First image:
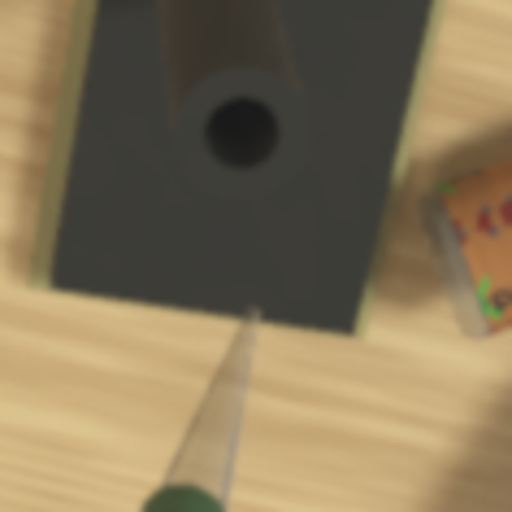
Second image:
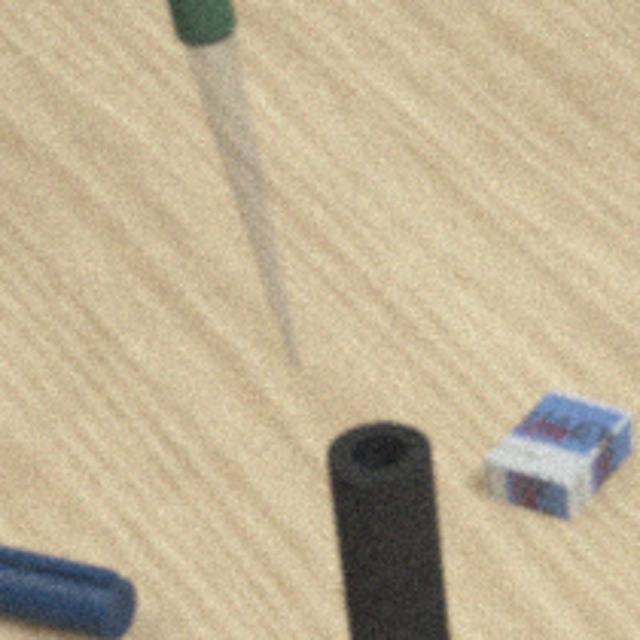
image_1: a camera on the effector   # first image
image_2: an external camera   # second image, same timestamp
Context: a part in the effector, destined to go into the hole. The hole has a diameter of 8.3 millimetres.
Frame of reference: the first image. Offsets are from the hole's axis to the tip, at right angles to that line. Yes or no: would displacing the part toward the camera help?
Yes

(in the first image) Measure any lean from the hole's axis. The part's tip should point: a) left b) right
a

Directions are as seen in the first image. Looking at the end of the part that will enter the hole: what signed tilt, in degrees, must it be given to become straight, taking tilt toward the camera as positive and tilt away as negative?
2.6°

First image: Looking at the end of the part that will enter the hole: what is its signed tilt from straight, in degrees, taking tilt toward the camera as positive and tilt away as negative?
-2.6°

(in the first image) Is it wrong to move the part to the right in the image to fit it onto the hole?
No

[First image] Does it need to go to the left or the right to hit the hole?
right

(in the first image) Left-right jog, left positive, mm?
-2.5 mm
